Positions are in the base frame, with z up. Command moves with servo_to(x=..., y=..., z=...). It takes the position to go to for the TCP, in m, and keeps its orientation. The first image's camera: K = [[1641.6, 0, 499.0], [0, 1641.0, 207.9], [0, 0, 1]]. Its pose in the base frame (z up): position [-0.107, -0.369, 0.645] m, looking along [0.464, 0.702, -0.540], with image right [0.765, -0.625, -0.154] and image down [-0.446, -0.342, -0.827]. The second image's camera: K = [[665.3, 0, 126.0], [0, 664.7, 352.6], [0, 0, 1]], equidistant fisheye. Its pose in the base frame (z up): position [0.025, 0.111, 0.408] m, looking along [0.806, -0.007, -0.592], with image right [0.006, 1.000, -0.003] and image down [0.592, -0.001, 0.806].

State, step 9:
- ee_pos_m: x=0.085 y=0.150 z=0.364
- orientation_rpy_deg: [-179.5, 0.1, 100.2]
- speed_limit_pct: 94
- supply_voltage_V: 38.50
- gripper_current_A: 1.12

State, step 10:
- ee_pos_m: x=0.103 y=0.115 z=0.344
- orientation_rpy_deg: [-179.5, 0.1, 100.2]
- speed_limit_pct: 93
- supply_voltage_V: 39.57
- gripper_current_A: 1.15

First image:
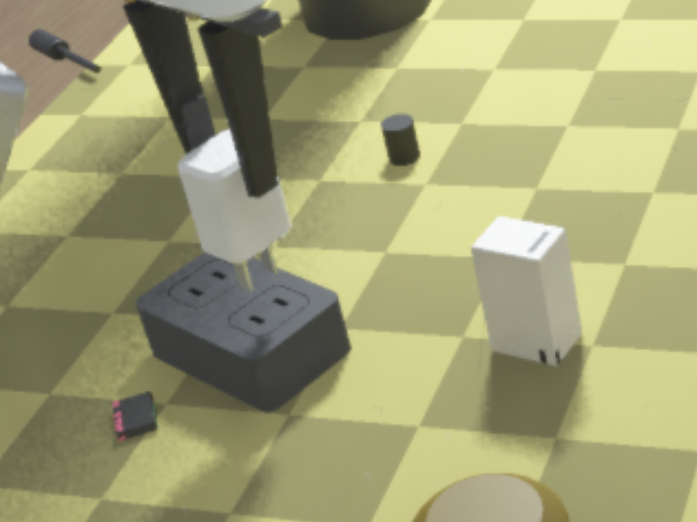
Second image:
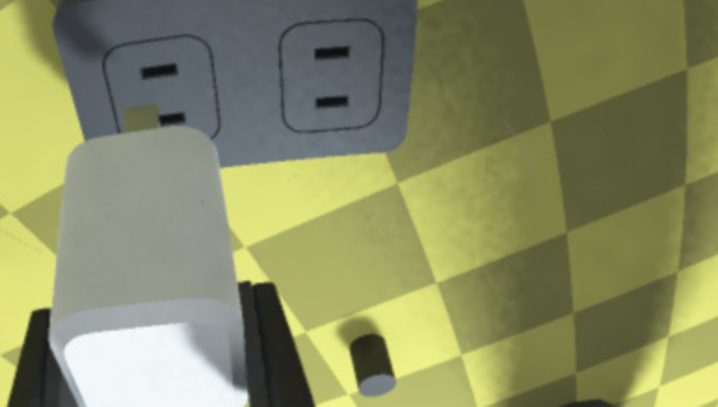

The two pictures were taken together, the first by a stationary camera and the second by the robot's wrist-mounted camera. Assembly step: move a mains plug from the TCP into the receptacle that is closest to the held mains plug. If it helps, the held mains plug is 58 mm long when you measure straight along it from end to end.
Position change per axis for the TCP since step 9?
x=0.018 y=-0.035 z=-0.020

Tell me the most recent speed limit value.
93%

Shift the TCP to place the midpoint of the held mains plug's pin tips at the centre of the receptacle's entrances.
servo_to(x=0.105, y=0.119, z=0.326)
